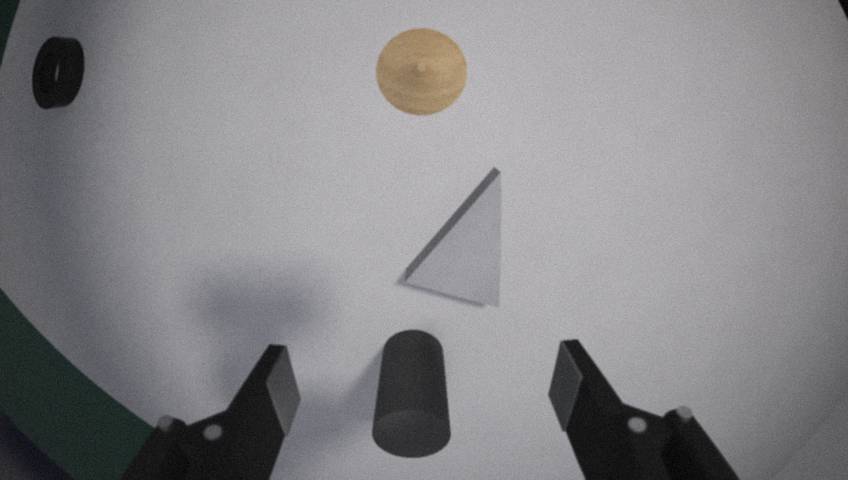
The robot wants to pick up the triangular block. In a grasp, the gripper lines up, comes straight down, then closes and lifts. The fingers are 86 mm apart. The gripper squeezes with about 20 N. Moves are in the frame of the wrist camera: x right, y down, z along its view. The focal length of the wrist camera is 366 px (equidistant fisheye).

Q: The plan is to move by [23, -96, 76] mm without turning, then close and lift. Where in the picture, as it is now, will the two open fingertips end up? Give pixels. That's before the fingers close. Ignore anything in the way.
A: [385, 142] and [544, 143]

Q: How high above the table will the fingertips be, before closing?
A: 10 mm

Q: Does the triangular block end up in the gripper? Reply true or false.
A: false

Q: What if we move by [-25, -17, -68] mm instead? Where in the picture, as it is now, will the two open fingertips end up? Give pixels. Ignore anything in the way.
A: [71, 382] and [555, 428]

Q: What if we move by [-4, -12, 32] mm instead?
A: [308, 319] and [519, 316]

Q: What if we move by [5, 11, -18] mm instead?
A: [291, 428] and [583, 419]
